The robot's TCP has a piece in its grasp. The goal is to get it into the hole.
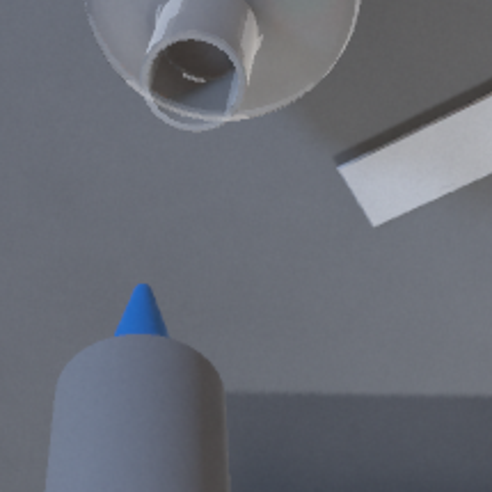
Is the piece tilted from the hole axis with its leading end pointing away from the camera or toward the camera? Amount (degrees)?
Toward, 2.2°

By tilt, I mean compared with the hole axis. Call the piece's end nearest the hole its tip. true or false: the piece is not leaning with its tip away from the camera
true

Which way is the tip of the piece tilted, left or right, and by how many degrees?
Left, 8.4 degrees

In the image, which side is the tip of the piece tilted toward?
Left

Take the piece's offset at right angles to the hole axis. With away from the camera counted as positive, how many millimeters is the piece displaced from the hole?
5 mm

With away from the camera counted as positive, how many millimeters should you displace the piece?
-5 mm
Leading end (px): (143, 290)
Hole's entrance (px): (192, 82)
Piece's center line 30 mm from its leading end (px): (138, 466)
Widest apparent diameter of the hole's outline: 92 px
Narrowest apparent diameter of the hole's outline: 84 px
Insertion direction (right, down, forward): [0.15, -0.56, 0.81]
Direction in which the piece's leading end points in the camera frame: [0.01, -0.63, 0.78]
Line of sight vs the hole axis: 24.6°
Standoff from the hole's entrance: 50 mm
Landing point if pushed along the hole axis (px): (192, 112)
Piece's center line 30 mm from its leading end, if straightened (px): (99, 448)
